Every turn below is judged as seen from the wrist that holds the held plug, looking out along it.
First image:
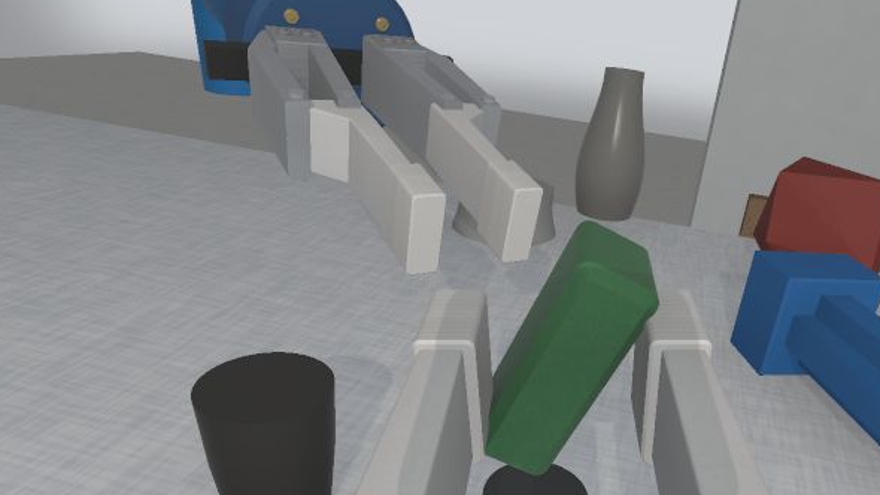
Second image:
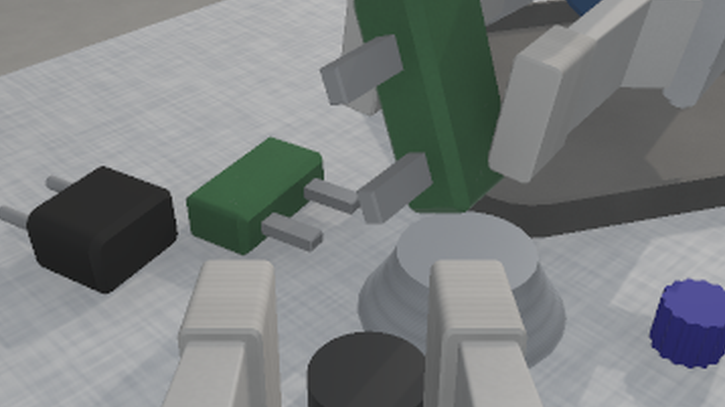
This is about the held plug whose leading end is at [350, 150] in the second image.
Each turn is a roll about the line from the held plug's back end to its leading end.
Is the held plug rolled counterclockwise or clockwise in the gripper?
clockwise

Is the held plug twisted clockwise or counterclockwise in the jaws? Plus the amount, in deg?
28 deg clockwise
